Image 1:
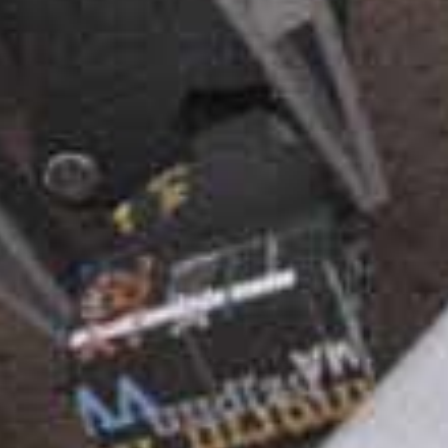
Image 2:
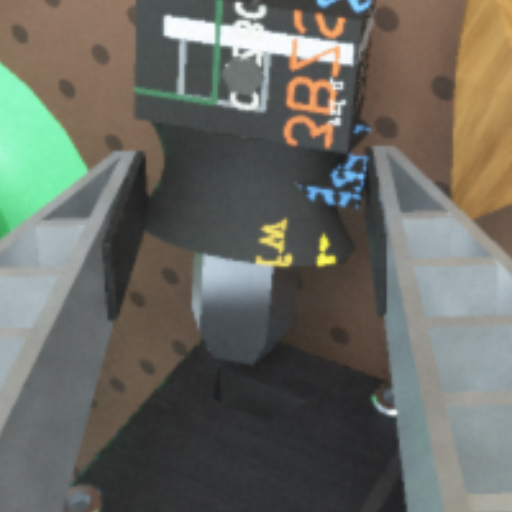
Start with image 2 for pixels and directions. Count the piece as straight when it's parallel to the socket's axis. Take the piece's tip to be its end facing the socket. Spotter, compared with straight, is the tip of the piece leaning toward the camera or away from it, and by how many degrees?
Toward the camera, 4.0°
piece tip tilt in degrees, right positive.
-7.3
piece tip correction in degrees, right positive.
7.3
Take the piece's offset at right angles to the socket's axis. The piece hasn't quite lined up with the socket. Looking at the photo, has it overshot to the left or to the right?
It has overshot to the left.
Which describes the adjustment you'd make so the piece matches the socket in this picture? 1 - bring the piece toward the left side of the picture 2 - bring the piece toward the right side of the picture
2
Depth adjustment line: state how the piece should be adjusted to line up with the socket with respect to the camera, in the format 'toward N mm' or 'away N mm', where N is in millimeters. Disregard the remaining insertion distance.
toward 1.1 mm
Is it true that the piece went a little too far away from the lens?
Yes
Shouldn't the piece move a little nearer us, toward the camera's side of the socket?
Yes
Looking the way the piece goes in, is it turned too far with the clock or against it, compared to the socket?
Against it
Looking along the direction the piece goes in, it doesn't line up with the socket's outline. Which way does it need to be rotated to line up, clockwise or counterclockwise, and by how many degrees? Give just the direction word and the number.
clockwise 18.3
